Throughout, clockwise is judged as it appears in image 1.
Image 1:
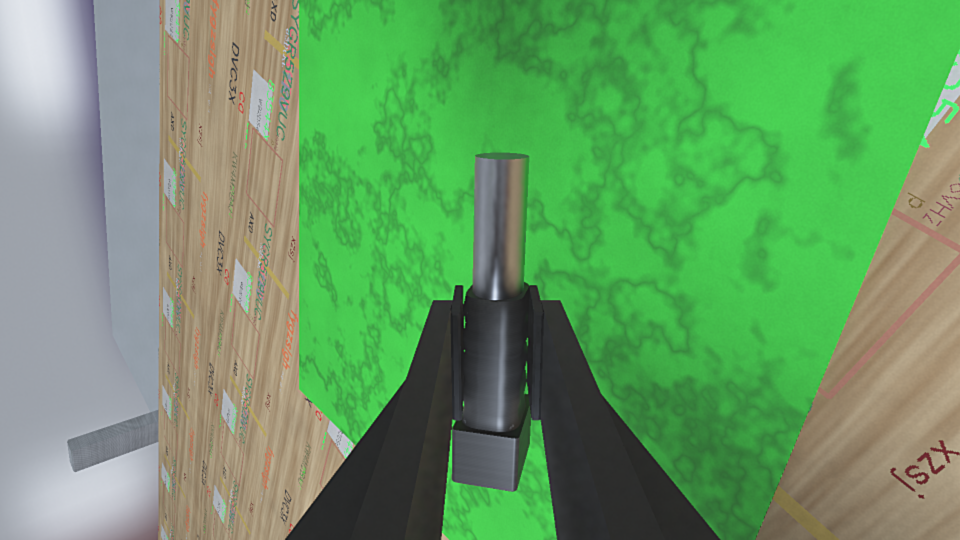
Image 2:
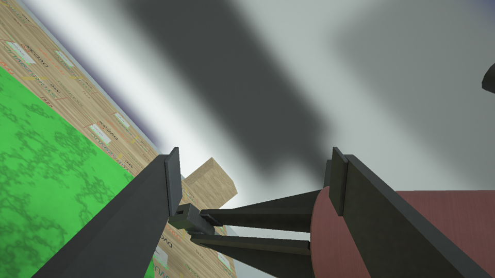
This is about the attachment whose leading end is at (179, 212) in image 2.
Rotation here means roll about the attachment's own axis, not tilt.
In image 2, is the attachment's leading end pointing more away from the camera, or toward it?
toward

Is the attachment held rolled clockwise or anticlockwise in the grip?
clockwise

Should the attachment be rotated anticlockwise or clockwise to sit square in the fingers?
anticlockwise
